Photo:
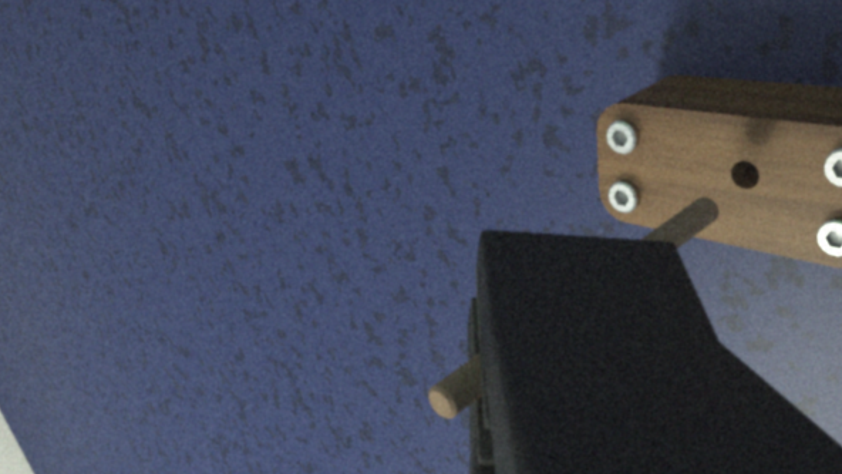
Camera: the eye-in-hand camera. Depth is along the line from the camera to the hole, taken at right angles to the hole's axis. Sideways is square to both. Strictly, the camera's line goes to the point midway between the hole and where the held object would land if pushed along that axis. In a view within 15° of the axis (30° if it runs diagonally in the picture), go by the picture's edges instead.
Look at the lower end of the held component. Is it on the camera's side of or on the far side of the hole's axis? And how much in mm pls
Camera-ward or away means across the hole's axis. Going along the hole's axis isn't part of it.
Far side, 2.7 mm
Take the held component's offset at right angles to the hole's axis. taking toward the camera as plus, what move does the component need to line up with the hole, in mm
+2.7 mm
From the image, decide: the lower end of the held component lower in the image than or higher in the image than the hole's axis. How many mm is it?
Lower, 0.8 mm
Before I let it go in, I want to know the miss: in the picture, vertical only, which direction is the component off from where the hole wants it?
Down
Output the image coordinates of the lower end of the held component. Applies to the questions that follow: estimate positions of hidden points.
[707, 209]
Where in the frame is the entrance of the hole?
[744, 175]
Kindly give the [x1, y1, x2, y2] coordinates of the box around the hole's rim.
[730, 160, 759, 189]
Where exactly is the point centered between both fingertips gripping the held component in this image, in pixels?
[566, 289]
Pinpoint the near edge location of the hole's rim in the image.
[755, 166]
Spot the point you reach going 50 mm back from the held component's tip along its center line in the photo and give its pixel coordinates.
[482, 373]
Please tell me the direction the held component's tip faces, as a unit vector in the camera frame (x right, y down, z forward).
[0.70, -0.43, 0.57]
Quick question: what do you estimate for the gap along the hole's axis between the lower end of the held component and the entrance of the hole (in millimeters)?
8.4 mm
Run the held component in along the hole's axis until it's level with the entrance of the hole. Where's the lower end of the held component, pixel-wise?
[735, 188]
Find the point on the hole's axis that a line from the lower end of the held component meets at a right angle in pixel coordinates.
[716, 195]
